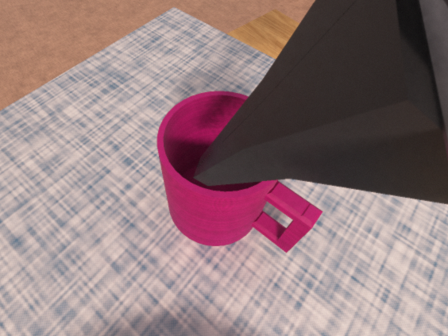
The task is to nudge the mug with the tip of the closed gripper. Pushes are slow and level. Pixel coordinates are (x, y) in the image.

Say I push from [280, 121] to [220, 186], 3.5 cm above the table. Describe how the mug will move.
It slides along with almost no turn.
